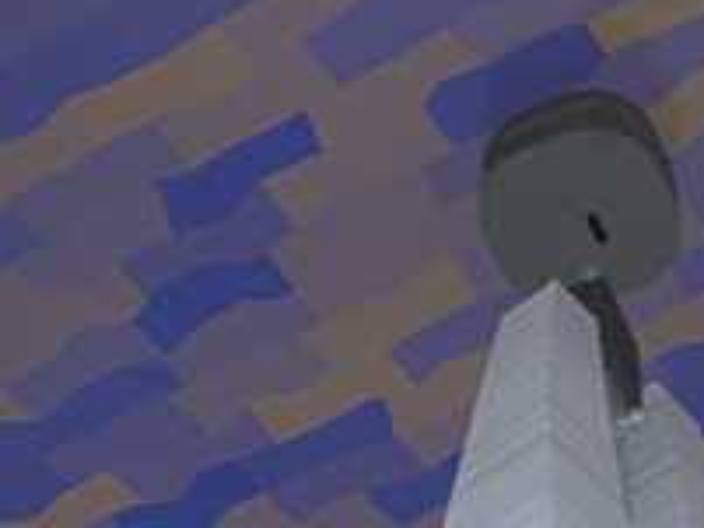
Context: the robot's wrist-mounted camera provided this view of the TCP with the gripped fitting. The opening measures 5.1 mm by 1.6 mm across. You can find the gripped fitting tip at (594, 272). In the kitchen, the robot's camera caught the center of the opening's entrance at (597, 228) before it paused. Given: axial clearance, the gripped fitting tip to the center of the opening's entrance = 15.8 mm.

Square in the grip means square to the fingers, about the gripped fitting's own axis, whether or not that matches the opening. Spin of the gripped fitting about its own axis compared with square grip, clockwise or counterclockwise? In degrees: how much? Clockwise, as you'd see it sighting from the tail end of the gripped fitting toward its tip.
Can't tell exactly from this view: probably between 30° clockwise and 1° counterclockwise. A closer look or another angle would help.
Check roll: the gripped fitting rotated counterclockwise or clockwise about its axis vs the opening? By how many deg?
Can't tell exactly from this view: probably between 12° clockwise and 19° counterclockwise. A closer look or another angle would help.
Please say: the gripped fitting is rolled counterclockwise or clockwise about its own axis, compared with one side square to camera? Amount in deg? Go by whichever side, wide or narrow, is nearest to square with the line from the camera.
Can't tell exactly from this view: somewhere between 1° counterclockwise and 32° counterclockwise. I'd look again from closer, or from another side.
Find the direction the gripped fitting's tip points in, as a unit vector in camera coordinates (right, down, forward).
[-0.01, -0.51, 0.86]
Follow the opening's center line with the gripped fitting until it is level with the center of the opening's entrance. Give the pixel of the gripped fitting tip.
(594, 219)
